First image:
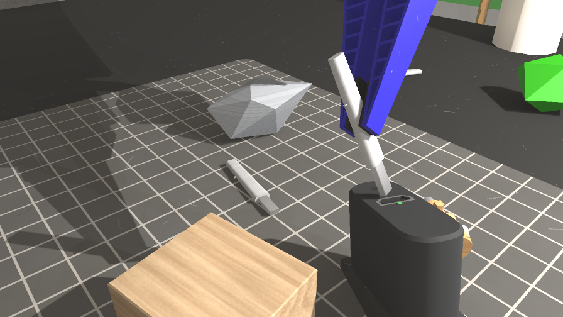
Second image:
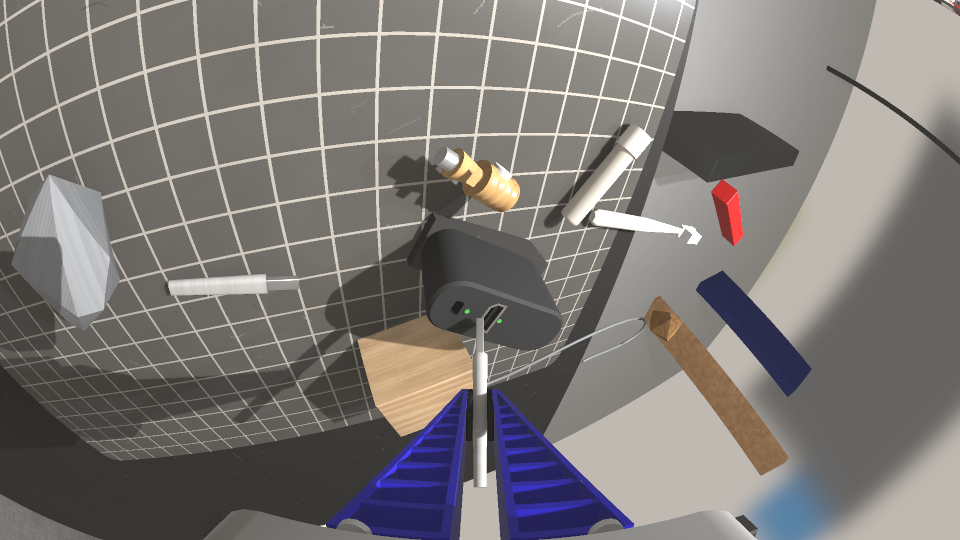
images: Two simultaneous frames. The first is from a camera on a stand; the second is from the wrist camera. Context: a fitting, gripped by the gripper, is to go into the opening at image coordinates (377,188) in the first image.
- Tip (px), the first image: (386, 192)
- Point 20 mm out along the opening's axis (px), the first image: (377, 148)
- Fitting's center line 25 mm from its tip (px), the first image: (368, 144)
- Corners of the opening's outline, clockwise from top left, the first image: (368, 188), (382, 185), (386, 188), (372, 190)
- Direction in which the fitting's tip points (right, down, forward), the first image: [0.39, 0.85, 0.35]
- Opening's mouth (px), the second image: (456, 307)
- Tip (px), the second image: (480, 321)
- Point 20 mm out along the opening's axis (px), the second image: (464, 344)
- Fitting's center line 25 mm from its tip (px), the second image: (480, 379)
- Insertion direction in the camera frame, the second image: [-0.19, -0.59, 0.79]
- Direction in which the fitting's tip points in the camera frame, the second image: [0.00, -0.80, 0.59]
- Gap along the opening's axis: 2.4 mm
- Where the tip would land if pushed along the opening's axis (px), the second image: (478, 317)
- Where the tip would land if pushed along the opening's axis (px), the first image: (386, 196)
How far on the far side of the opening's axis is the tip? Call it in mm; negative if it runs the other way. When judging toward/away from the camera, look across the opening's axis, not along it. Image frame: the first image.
-10.8
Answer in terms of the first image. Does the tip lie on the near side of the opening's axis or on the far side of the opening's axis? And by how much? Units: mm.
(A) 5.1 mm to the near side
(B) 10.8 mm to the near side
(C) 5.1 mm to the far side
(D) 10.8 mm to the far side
B
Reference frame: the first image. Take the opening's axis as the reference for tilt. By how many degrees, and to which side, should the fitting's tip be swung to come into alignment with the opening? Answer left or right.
18 degrees, left
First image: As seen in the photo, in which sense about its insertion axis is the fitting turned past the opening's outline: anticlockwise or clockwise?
anticlockwise
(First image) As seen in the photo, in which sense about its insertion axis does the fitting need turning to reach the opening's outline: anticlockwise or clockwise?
clockwise
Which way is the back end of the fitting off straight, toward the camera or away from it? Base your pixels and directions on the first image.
Toward the camera, by 9°.
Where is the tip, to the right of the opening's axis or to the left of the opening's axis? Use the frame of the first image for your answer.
Right
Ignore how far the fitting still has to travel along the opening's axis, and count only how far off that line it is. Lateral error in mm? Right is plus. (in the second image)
7.9 mm
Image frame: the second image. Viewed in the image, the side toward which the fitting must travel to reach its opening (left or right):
Left
